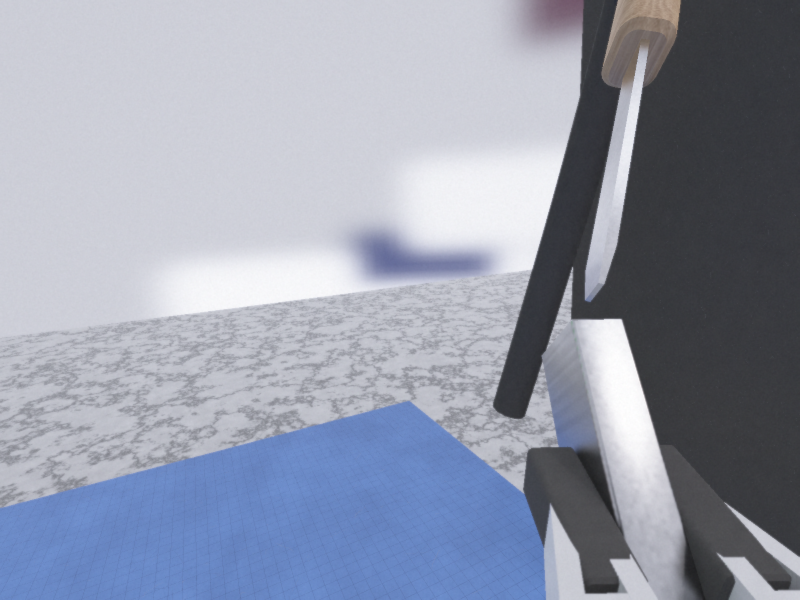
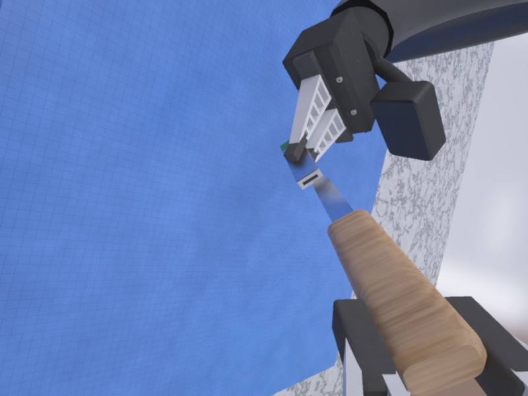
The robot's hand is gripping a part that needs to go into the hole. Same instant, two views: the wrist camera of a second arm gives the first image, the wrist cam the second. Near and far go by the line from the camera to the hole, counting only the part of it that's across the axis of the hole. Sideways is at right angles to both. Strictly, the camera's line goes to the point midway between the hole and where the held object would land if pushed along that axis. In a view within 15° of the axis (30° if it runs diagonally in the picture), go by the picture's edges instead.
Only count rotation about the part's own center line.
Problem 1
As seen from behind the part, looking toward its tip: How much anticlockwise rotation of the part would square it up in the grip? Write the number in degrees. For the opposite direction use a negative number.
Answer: -30
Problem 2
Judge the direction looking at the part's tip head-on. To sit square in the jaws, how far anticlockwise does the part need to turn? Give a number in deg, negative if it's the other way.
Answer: +30
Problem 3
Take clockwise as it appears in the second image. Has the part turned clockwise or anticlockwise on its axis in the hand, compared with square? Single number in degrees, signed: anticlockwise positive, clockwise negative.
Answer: +30
